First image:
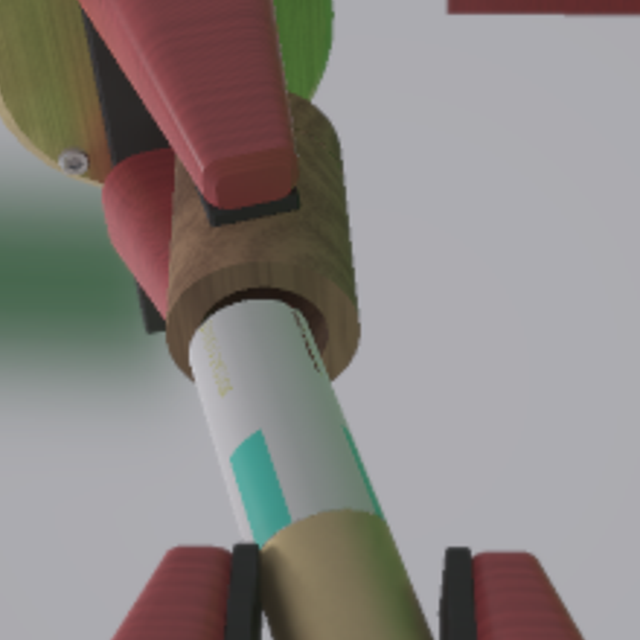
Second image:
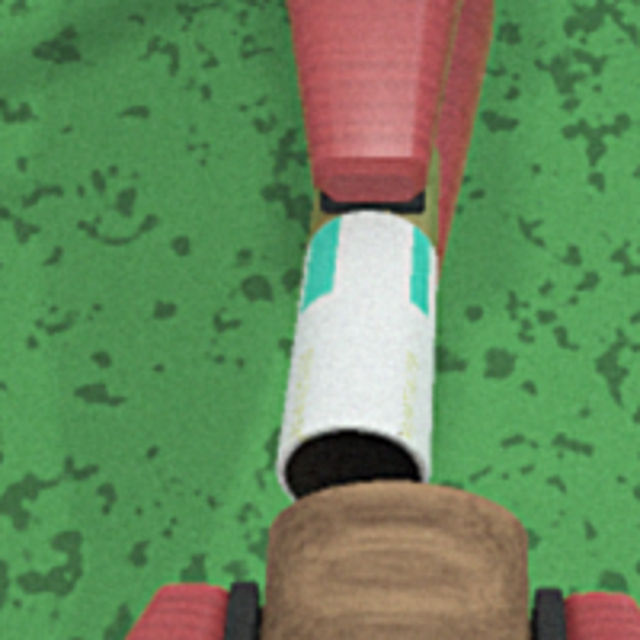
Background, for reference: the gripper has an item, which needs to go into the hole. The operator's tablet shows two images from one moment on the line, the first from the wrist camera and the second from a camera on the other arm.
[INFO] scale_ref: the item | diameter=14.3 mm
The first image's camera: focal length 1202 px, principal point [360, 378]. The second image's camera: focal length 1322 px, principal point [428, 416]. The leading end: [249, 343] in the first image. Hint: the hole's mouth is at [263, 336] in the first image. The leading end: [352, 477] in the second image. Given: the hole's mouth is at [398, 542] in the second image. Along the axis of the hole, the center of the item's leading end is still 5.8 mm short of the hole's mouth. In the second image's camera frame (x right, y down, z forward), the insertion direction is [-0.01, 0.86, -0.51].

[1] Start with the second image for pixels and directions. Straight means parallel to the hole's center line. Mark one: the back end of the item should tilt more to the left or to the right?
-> left
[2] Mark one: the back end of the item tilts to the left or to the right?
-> right
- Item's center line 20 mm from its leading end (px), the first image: [293, 471]
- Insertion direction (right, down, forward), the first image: [-0.07, -0.71, 0.70]
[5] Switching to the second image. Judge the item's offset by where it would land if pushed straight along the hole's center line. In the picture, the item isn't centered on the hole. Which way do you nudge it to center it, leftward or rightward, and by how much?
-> Rightward, 4 mm
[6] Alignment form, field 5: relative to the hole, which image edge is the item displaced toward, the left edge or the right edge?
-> Left edge
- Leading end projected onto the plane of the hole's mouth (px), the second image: [350, 534]
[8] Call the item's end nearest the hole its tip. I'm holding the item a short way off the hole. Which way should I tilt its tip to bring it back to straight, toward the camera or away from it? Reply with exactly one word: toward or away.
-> away
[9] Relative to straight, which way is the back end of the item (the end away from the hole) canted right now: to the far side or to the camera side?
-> Far side
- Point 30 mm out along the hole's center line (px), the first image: [268, 532]
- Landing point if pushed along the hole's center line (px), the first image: [248, 310]
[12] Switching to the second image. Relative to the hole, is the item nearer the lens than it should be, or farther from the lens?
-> Nearer
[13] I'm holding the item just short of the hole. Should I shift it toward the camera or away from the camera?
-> I should shift it away from the camera.
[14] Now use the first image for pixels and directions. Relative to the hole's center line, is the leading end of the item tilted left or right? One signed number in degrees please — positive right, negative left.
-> -13
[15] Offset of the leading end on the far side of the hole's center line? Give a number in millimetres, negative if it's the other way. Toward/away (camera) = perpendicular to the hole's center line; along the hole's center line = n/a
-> -4
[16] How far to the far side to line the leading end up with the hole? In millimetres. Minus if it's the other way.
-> 4
